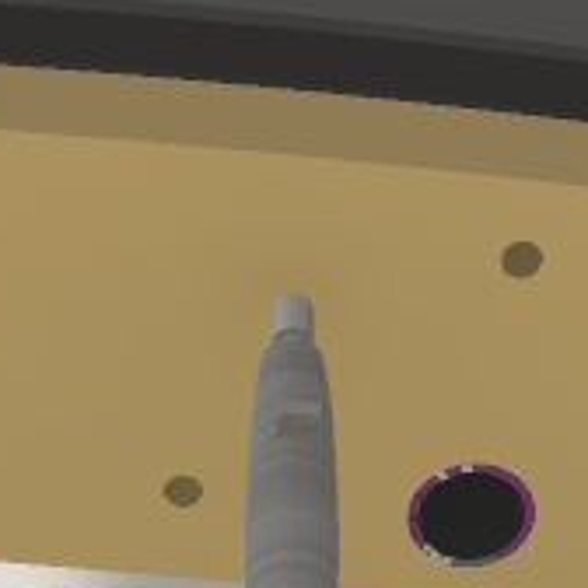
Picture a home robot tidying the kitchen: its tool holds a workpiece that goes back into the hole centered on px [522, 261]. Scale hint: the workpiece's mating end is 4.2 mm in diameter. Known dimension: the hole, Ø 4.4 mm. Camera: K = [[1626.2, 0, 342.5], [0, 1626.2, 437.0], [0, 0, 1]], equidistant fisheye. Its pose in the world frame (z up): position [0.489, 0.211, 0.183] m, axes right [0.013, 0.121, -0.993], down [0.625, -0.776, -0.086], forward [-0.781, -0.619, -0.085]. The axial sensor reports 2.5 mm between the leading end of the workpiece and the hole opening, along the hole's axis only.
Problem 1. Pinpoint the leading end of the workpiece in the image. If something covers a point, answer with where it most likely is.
[292, 308]
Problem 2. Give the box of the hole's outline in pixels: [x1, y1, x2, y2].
[501, 242, 542, 279]
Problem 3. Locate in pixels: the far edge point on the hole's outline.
[523, 279]
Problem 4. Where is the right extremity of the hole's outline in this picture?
[542, 258]
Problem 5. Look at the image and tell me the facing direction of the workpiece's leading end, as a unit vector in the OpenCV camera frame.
[-0.02, -0.62, 0.79]
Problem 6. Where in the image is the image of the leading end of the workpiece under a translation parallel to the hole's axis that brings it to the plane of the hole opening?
[292, 297]
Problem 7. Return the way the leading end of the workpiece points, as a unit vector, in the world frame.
[-1.00, -0.01, 0.01]
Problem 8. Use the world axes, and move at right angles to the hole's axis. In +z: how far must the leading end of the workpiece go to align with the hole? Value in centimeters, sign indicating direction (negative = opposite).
-2.38
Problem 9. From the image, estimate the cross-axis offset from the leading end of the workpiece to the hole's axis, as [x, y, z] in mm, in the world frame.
[-0.7, 7.0, -23.8]
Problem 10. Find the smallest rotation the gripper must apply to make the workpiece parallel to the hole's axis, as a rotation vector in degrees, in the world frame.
[0, -1, 5]
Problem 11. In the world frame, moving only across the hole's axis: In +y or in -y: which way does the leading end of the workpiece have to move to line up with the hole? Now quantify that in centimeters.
+y, 0.70 cm
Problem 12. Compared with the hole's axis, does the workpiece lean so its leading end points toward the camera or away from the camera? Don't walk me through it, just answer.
toward
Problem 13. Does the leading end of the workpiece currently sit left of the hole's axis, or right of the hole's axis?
left
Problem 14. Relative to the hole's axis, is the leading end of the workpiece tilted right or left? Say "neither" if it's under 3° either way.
neither
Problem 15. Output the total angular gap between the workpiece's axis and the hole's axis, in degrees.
4.9°
